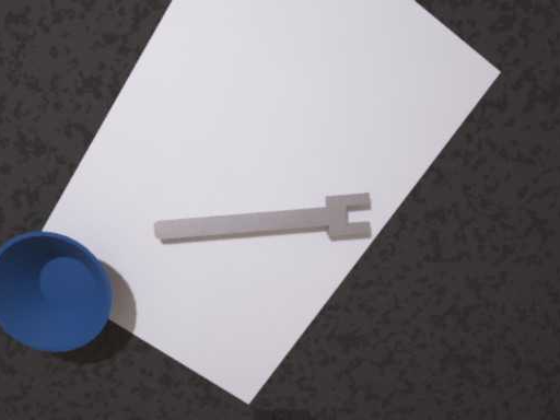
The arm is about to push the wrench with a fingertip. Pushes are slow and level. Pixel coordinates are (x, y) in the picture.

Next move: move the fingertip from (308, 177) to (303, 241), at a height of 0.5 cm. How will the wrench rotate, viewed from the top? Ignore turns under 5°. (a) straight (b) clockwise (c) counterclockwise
b

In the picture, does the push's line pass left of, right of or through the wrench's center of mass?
Right of it

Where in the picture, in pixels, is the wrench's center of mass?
(271, 220)

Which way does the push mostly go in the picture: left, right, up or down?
down
